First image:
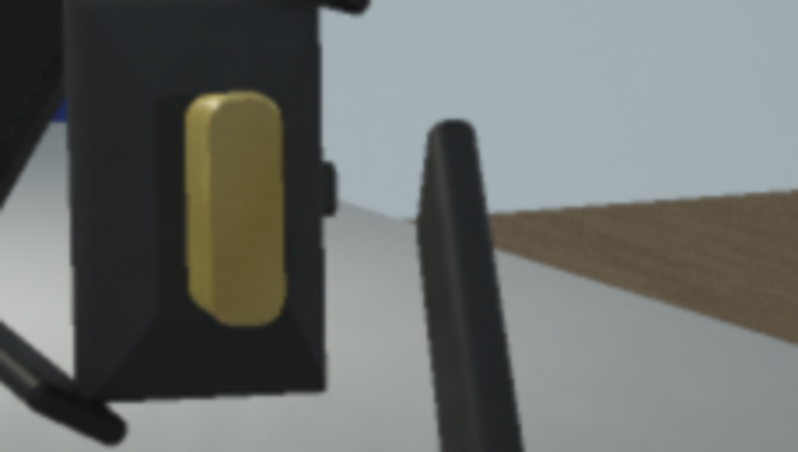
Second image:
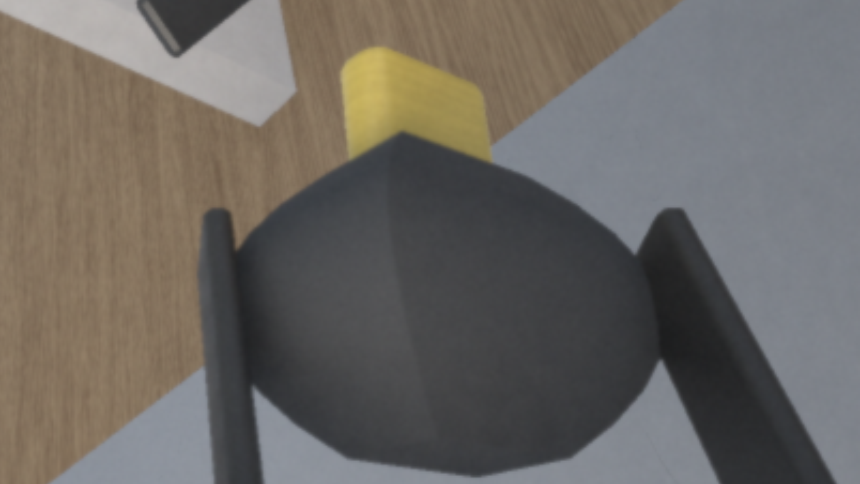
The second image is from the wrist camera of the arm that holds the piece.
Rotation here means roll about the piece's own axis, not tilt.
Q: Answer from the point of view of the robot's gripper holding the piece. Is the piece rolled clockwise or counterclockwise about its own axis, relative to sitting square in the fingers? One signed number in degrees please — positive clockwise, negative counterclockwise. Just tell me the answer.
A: 31
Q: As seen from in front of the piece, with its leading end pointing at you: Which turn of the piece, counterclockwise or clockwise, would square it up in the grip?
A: clockwise
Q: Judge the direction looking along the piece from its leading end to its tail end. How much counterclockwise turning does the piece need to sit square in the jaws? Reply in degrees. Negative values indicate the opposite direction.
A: -31
